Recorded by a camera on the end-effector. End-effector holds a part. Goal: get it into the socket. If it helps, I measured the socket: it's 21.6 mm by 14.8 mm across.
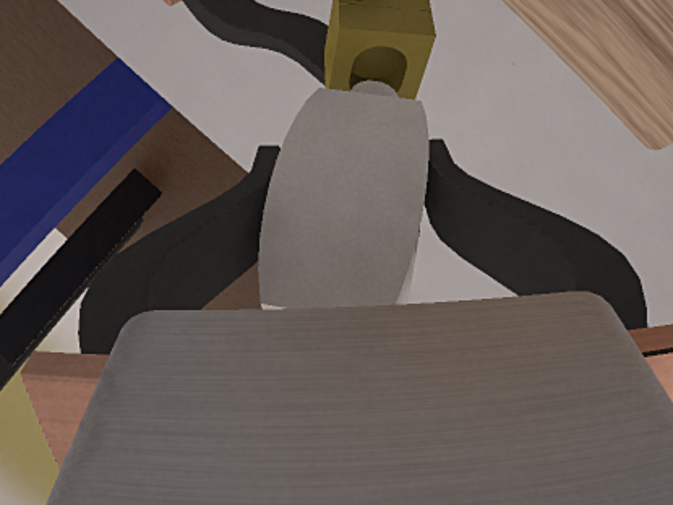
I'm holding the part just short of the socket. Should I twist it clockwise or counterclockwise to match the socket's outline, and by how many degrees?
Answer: Clockwise, 9 degrees.
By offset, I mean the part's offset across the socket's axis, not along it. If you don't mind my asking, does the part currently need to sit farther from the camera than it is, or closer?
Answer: closer
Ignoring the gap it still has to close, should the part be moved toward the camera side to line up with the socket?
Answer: Yes
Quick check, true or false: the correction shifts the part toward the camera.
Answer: True
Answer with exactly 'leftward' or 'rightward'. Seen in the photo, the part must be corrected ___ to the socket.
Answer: rightward
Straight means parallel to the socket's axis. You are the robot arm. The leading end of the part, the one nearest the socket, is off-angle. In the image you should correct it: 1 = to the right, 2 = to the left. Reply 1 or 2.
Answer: 2
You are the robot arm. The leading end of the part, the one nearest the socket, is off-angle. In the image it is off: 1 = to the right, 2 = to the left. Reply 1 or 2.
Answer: 1
